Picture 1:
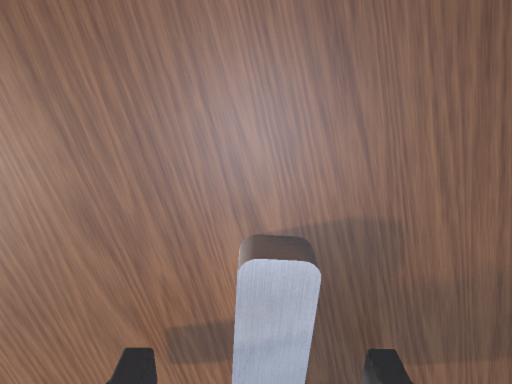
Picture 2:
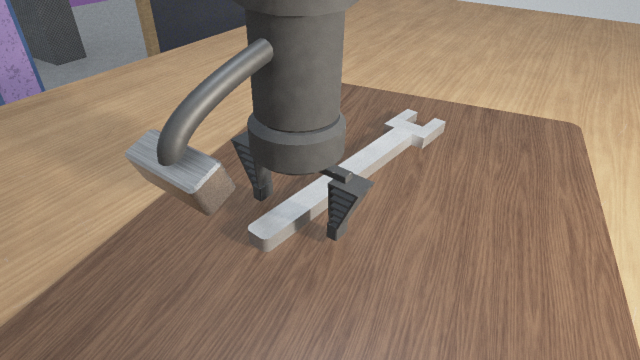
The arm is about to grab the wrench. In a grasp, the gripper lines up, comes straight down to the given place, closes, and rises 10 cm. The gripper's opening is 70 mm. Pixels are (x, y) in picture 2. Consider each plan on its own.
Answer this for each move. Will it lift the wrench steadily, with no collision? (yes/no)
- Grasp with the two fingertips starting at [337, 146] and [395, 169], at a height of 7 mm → yes
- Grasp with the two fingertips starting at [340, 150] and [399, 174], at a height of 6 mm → yes
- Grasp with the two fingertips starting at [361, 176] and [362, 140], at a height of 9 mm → no
